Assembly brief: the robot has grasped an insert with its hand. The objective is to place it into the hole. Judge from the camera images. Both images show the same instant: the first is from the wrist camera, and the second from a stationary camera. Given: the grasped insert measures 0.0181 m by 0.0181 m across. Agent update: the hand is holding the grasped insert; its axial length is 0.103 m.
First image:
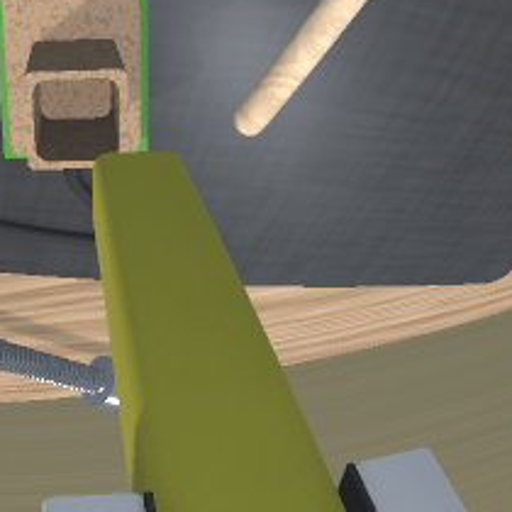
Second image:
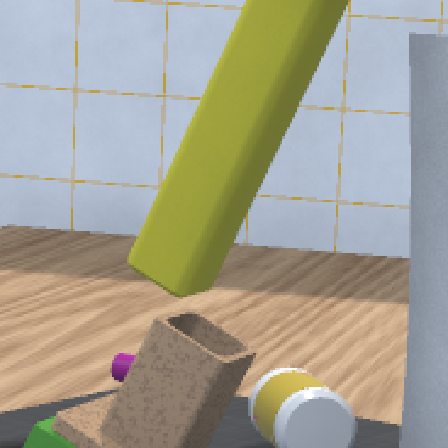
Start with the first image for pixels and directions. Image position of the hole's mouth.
(76, 120)
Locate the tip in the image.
(136, 190)
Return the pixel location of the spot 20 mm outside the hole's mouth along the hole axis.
(77, 154)
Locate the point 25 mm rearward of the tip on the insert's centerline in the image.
(155, 253)
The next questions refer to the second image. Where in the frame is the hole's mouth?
(207, 334)
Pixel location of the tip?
(167, 278)
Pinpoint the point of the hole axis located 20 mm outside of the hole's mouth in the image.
(242, 267)
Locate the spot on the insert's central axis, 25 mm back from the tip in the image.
(209, 190)
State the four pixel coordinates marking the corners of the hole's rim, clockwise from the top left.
(162, 319), (193, 311), (251, 348), (221, 358)
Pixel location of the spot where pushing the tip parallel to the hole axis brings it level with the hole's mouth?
(149, 315)
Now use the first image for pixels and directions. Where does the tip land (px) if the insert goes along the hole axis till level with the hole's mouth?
(131, 170)
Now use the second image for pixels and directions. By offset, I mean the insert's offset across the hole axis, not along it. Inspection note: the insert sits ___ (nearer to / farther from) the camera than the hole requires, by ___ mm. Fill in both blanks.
Nearer to, 7 mm
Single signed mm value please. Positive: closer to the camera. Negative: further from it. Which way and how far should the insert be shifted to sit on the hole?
-7
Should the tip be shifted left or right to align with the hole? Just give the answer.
Right
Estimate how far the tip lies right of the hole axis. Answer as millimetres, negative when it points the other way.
-15
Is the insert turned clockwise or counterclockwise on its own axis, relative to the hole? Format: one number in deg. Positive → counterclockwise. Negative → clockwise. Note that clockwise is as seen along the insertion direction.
-1
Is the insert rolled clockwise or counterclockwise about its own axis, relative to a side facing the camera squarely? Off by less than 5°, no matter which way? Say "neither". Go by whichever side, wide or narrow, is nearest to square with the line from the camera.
Clockwise
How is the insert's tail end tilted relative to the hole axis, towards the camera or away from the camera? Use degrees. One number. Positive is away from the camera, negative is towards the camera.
-1
